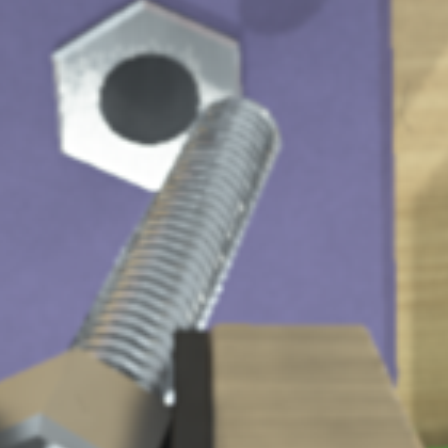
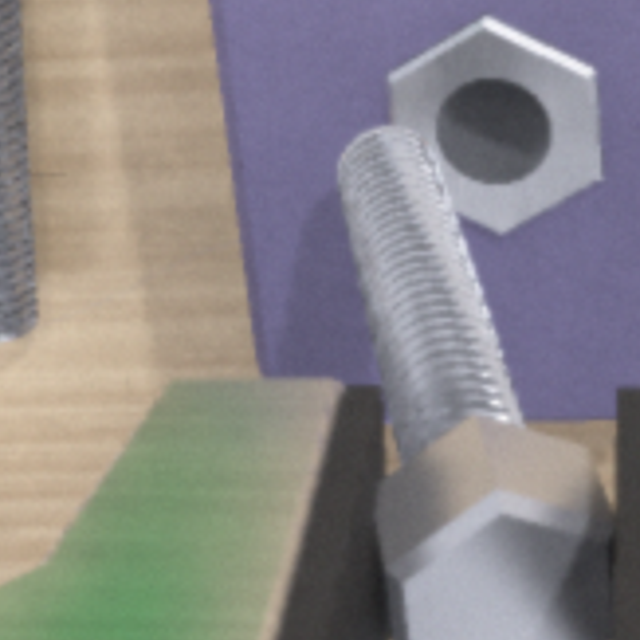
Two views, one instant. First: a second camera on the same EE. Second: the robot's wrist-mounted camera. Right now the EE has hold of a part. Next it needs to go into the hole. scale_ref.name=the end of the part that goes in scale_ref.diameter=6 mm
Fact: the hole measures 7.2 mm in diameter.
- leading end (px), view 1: (237, 134)
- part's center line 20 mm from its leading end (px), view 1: (160, 291)
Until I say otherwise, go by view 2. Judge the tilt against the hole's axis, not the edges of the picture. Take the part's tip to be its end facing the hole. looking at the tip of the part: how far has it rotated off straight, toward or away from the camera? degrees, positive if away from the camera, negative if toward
+5°
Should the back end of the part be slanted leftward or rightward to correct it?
It should be slanted leftward.
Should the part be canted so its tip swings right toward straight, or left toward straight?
Right
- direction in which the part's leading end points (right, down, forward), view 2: [-0.23, -0.31, 0.92]
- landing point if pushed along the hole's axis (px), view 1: (232, 99)
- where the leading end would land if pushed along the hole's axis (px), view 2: (400, 129)
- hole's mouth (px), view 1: (149, 100)
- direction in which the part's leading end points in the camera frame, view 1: [0.25, -0.31, 0.92]
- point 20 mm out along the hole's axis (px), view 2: (450, 299)
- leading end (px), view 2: (386, 169)
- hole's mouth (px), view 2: (493, 131)
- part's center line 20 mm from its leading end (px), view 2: (436, 347)
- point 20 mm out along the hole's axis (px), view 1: (156, 249)
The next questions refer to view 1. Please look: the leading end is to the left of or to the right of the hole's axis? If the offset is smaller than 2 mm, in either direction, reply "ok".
right
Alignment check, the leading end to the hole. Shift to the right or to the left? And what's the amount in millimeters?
left, 5.7 mm
